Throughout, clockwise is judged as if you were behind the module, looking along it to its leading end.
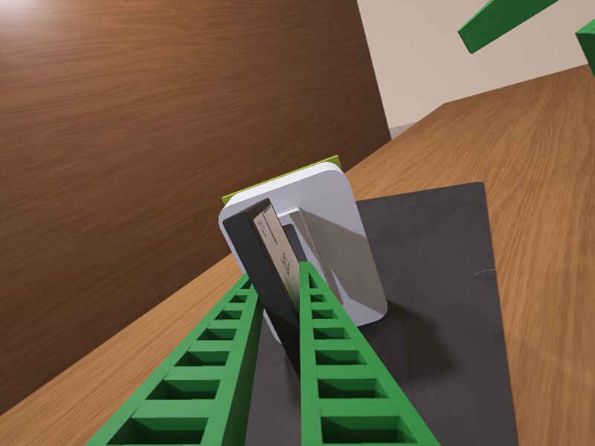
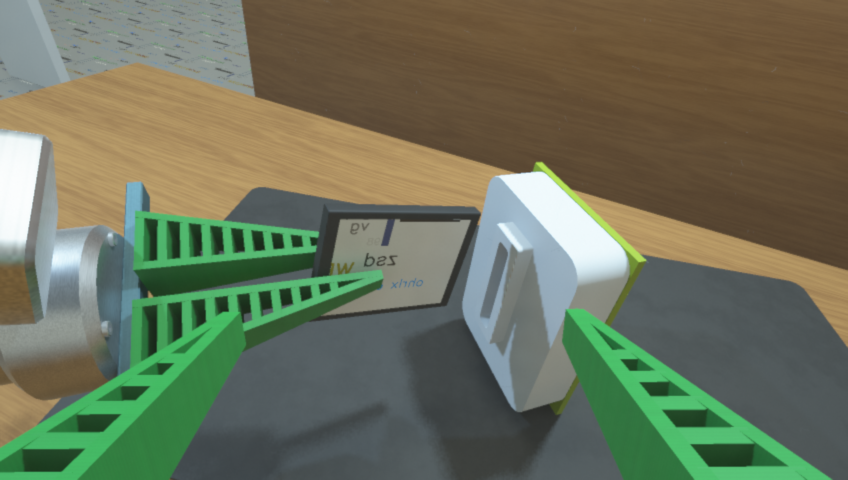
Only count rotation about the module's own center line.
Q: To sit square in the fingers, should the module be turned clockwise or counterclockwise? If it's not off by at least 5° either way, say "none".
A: Clockwise
